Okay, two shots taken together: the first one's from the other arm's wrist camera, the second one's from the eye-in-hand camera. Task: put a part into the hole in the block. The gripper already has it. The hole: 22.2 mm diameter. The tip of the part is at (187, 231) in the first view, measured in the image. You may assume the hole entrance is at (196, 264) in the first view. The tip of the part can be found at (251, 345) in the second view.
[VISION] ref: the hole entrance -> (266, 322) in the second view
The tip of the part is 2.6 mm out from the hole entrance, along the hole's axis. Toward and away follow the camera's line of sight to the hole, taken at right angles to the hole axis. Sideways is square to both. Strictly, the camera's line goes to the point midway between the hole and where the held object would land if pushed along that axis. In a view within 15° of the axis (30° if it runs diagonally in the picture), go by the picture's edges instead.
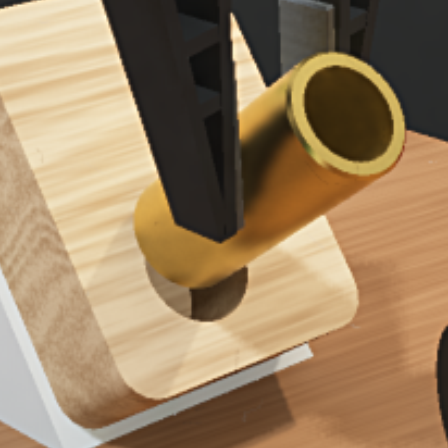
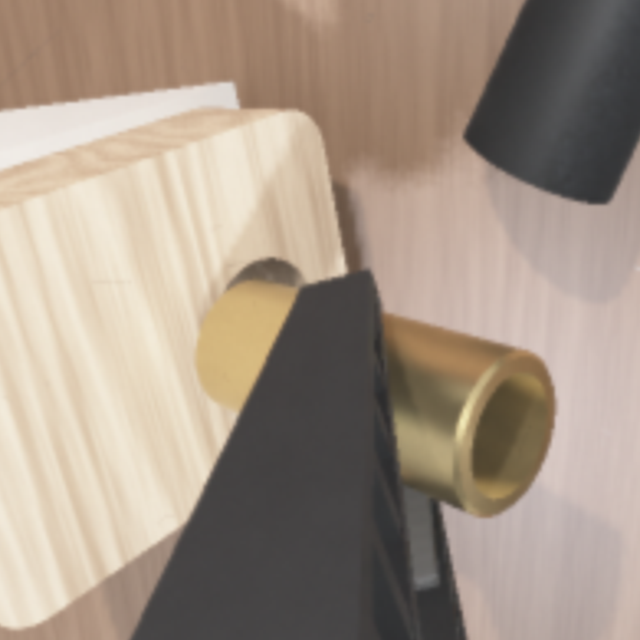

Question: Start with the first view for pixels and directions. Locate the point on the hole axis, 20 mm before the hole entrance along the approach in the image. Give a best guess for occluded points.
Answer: (256, 228)
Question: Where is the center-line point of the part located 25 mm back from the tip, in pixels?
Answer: (257, 180)
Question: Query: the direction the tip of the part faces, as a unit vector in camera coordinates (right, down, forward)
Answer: [-0.38, 0.35, 0.86]
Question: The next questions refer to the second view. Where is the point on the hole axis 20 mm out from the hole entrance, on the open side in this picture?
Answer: (350, 344)
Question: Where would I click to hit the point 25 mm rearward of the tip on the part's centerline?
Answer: (358, 382)
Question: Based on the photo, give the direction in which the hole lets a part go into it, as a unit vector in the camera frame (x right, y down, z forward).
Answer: [-0.76, -0.15, 0.63]
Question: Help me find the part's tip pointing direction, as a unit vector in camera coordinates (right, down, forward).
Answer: [-0.74, -0.18, 0.64]
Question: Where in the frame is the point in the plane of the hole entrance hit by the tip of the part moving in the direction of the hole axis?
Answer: (241, 342)
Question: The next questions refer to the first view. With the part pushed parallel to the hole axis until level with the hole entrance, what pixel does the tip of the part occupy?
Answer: (179, 236)
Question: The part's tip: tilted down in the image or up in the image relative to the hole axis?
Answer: down
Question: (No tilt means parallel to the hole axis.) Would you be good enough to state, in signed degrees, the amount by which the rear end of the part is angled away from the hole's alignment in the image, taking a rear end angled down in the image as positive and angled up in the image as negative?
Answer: -2°
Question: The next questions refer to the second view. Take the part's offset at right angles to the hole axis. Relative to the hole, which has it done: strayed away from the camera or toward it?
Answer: toward
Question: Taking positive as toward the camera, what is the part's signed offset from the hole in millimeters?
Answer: +4 mm
